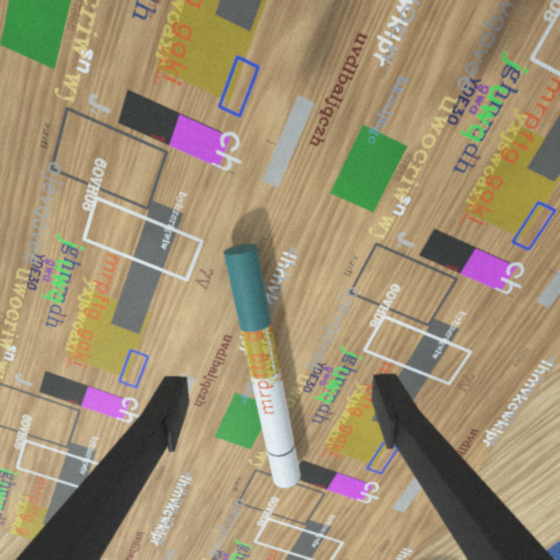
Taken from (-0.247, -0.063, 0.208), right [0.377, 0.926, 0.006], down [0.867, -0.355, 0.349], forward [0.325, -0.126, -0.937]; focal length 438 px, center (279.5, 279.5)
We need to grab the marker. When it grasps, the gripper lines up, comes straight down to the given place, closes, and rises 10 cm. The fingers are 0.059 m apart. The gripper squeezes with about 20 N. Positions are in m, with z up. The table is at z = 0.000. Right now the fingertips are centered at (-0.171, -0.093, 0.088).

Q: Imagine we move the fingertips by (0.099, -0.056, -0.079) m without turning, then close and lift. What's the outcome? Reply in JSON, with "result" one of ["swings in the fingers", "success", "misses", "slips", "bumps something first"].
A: {"result": "success"}

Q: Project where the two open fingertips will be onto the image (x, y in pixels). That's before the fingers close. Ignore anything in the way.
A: (204, 475) and (305, 473)
